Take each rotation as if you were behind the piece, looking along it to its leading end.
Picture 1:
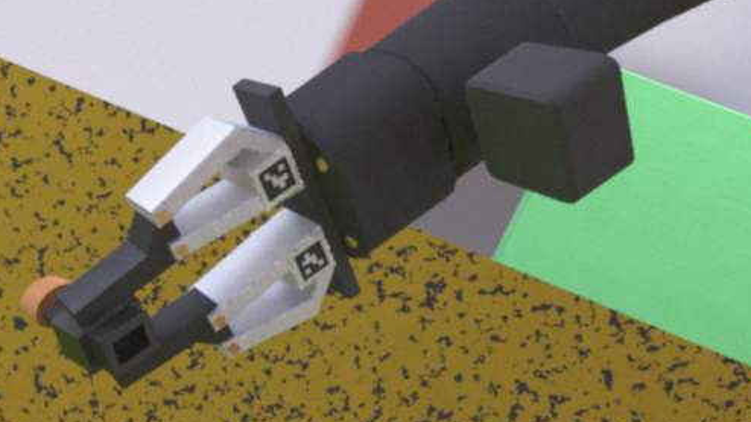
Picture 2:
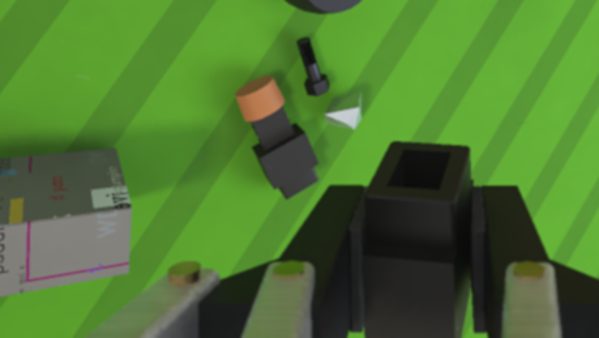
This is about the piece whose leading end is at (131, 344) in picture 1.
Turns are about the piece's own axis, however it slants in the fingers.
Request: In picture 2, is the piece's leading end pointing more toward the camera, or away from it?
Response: toward

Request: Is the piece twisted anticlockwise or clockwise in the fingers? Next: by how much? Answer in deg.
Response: anticlockwise, 9°

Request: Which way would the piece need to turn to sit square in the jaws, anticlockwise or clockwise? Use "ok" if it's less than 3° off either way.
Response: clockwise
